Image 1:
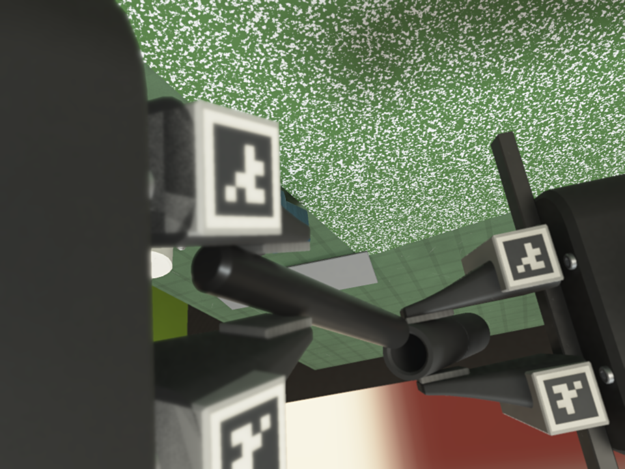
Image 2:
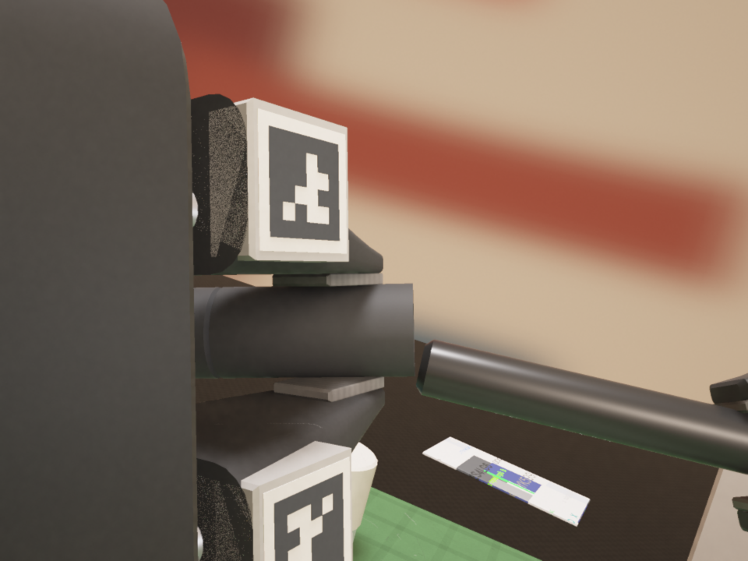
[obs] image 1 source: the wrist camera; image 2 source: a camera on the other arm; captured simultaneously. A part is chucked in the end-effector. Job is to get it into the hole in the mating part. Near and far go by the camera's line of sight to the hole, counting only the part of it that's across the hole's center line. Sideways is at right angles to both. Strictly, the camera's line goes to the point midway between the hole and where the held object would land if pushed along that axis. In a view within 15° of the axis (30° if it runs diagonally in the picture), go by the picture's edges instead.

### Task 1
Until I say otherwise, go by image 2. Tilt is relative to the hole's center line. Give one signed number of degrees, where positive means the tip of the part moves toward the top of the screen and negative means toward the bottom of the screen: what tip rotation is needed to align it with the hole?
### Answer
-14.0

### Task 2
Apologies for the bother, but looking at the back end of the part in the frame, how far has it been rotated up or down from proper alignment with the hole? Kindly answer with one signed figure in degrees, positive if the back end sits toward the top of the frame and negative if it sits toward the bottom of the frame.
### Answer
-14.0°

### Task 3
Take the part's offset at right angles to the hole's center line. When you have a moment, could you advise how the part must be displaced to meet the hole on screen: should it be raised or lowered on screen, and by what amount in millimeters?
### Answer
Raised, 6.5 mm

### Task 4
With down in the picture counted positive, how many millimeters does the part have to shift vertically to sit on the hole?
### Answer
-6.5 mm

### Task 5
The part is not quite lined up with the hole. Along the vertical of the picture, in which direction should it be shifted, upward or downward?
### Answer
Upward

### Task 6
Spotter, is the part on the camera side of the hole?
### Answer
No
